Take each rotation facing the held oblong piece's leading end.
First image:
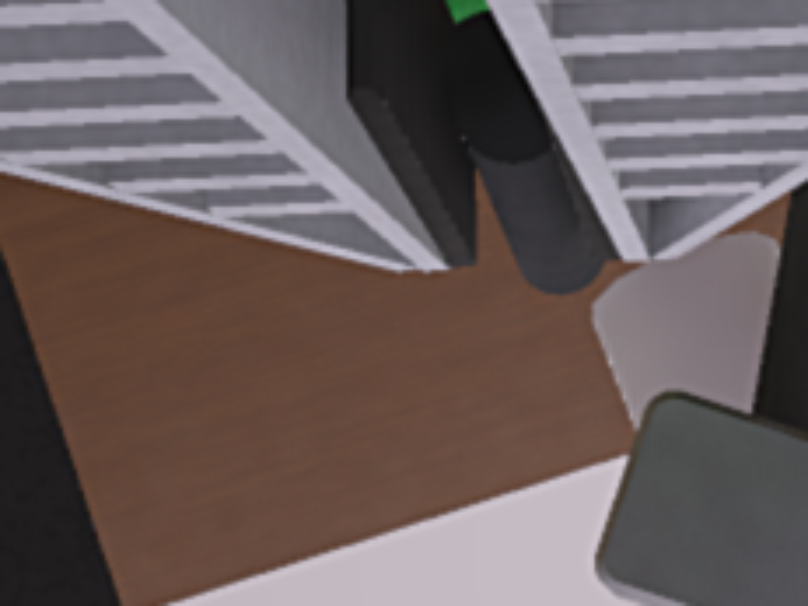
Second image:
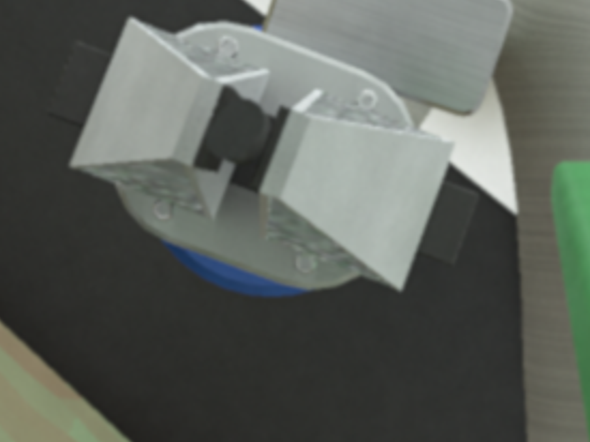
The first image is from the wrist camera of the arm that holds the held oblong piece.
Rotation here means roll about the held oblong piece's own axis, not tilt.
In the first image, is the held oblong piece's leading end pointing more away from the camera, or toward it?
Away
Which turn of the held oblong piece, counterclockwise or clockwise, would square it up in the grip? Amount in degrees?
19 degrees counterclockwise
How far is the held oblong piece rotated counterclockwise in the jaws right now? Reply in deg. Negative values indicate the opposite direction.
-19
